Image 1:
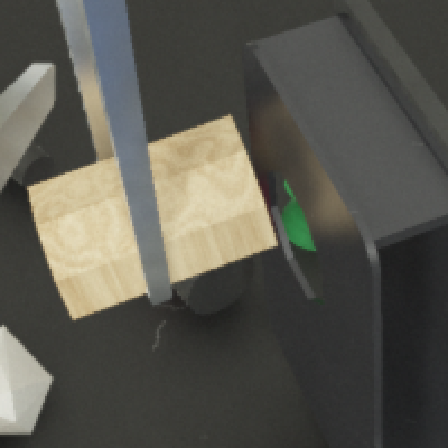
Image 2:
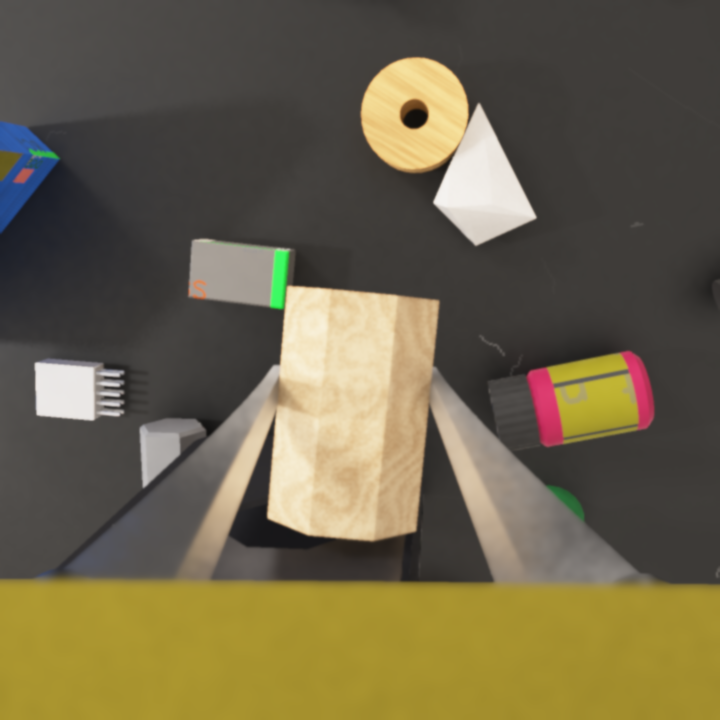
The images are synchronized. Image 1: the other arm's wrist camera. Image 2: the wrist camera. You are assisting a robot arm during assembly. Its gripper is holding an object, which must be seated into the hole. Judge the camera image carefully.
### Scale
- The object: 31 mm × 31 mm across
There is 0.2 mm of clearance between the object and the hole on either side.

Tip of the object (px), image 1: x=252, y=180
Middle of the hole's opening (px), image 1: x=294, y=237
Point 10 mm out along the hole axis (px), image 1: x=254, y=251
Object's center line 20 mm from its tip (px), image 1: x=170, y=210
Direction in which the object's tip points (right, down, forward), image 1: [0.94, -0.33, 0.08]
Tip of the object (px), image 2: x=342, y=516
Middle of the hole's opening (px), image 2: x=291, y=519
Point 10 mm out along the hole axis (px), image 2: x=290, y=477
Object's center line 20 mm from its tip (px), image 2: x=350, y=425
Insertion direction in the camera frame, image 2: [0.01, 0.98, 0.20]
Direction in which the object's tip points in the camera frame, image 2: [-0.09, 0.99, 0.08]
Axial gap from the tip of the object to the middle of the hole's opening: 4.5 mm
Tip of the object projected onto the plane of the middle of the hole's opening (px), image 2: x=342, y=535
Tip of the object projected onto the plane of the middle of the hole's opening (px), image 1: x=271, y=174

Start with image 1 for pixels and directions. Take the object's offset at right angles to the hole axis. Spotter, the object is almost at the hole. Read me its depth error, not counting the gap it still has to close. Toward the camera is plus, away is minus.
-1.8 mm

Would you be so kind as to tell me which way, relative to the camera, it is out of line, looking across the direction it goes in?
Away from the camera

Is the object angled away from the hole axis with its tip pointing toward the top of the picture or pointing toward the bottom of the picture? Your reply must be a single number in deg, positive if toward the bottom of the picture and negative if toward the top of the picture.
-1

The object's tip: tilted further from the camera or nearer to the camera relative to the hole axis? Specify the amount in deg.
9 degrees nearer

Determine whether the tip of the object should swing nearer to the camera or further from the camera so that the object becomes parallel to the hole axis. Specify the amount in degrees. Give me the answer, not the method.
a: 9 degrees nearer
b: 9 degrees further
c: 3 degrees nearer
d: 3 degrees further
b

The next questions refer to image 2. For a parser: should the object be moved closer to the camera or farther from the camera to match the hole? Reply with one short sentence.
It should be moved farther from the camera.

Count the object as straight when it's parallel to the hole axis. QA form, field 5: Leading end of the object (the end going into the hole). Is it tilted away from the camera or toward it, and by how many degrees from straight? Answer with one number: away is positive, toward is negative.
-6°
